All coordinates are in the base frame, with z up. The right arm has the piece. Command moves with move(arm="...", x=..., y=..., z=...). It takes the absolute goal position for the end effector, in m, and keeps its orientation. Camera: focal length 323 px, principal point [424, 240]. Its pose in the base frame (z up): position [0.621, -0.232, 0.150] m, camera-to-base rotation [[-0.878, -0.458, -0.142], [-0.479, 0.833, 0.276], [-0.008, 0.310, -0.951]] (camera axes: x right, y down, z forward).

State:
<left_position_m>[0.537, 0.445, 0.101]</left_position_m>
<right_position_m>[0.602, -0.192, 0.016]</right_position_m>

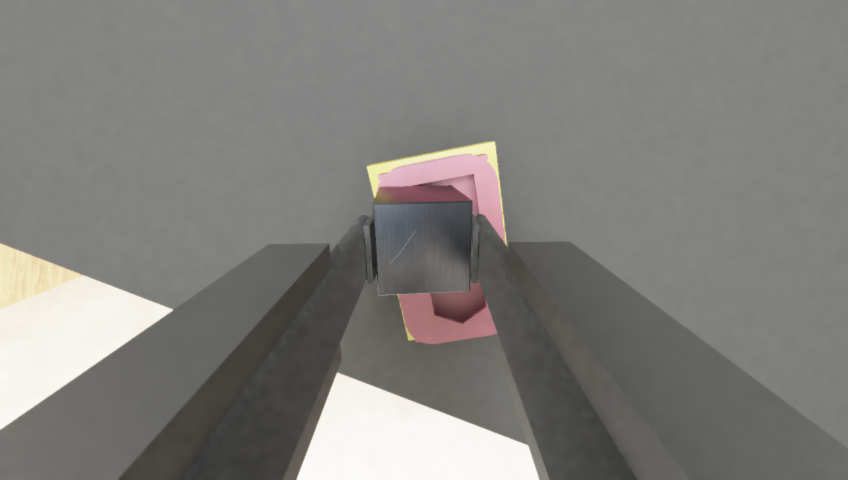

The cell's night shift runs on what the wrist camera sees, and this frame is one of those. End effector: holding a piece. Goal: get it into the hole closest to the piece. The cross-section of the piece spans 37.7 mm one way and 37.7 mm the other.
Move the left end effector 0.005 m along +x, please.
move(arm="left", x=0.542, y=0.445, z=0.101)
